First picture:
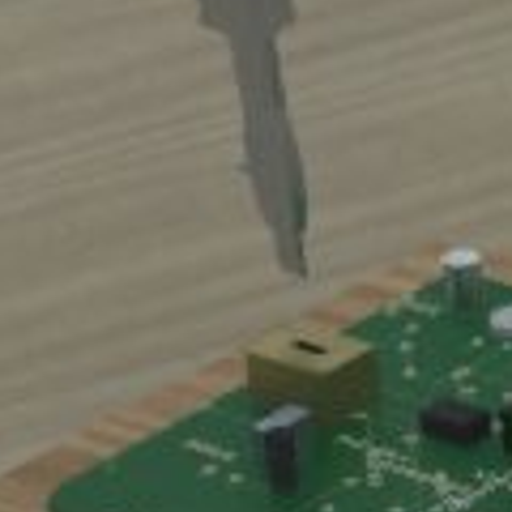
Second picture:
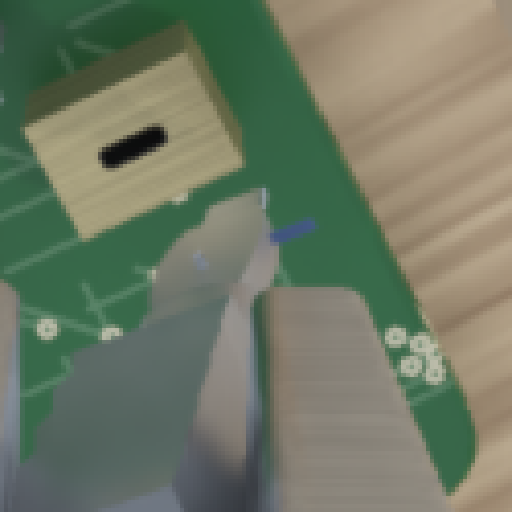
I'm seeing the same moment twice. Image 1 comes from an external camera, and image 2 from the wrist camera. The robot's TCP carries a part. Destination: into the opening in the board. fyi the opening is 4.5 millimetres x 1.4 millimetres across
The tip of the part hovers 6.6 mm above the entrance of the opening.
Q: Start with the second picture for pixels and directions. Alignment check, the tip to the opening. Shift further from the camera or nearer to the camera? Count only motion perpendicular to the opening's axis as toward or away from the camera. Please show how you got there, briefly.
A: The second picture: tip at [238, 202], opening at [133, 147]
The first picture: tip at [293, 271], opening at [310, 347]
Let g be the gap along the axis, d the offset away from the second picture's camera, and s the offset to the right in the second picture
s ≈ 6.6 mm
In the second picture it looks 3.3 mm out along the axis: 0.34 g + 0.94 d - 0.06 s = 3.3
In the first picture it looks 8.8 mm out along the axis: 0.9 g + 0.15 d + 0.4 s = 8.8
Solving: g = 6.6 mm, d = 1.5 mm
Answer: nearer

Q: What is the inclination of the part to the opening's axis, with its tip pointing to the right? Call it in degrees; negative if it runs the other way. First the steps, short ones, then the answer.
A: Tip at [238, 202]
30 mm back along its center line: [185, 362]
If it were straight, that would be at [257, 420]
The difference has a component of 70.8 px to the left
At about 19.77 px/mm, that's 70.8 / 19.77 = 3.6 mm
Its rear end leans asin(3.6 / 30) = 7° that way, so its tip points to the right
Answer: 7

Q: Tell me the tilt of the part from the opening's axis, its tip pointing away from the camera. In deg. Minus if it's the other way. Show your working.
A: If it were straight, the part would be seen about 22° from end-on
It's seen about 16° from end-on
Its rear end leans 22 - 16 = 6° nearer to the camera, so its tip points further from the camera
Answer: 6

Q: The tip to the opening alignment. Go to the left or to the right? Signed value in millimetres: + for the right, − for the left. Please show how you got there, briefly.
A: Tip at [238, 202], opening at [133, 147]
Gap along the axis ≈ 6.6 mm
Pushed straight in, it lands at [235, 165]
Its miss has a component of 101.1 px to the right
Scale that way ≈ 15.28 px/mm
Offset = 101.1 / 15.28 = 6.6 mm
Answer: -6.6

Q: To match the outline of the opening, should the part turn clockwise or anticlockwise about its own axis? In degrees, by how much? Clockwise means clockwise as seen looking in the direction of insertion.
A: 3° anticlockwise
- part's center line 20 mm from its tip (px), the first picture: [267, 123]
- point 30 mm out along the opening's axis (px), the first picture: [283, 104]
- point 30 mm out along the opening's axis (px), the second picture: [127, 341]
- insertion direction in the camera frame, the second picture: [0.00, -0.28, 0.96]
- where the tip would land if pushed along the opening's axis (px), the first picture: [299, 323]
